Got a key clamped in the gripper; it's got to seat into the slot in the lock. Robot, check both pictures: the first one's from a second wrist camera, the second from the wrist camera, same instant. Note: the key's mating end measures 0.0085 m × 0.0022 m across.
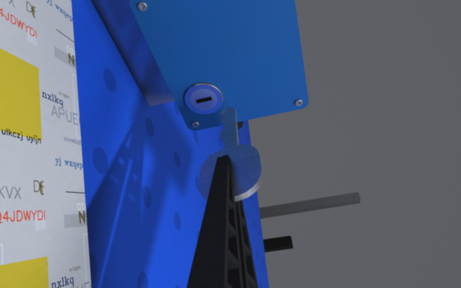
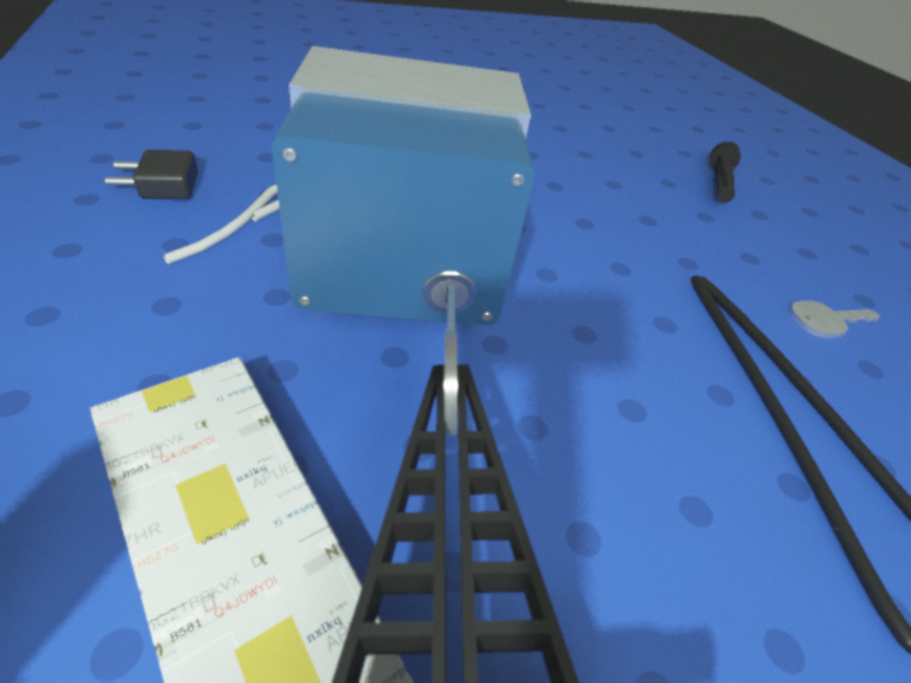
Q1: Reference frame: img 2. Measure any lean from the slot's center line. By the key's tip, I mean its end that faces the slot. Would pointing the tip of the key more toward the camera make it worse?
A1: No
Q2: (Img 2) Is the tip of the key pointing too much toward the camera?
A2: No
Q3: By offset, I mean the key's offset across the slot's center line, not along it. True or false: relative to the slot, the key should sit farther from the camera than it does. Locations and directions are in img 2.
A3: True
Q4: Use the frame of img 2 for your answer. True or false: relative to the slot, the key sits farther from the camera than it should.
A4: False
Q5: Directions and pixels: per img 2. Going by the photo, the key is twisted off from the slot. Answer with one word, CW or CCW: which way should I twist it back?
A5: CW
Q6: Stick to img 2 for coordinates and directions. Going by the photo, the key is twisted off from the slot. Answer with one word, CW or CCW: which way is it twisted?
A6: CCW
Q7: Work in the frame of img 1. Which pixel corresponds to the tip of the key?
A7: (227, 109)
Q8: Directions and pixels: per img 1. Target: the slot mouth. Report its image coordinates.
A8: (203, 99)
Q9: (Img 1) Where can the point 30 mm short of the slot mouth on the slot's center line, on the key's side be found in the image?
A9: (201, 138)
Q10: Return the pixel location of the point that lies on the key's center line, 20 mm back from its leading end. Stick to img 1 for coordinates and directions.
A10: (228, 135)
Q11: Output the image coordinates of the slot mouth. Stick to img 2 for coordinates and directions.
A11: (449, 294)
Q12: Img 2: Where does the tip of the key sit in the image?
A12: (451, 289)
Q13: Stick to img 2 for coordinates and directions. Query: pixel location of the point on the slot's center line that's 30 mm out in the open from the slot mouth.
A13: (450, 350)
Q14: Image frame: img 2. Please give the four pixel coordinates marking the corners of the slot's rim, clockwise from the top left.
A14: (447, 285), (454, 286), (451, 303), (445, 303)
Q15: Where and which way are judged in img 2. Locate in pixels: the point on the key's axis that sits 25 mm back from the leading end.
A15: (451, 338)
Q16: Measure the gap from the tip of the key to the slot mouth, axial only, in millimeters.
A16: 13 mm
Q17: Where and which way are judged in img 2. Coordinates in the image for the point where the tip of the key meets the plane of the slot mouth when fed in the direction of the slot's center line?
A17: (451, 266)
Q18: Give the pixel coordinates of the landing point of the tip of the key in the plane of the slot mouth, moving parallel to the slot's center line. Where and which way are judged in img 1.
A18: (227, 93)
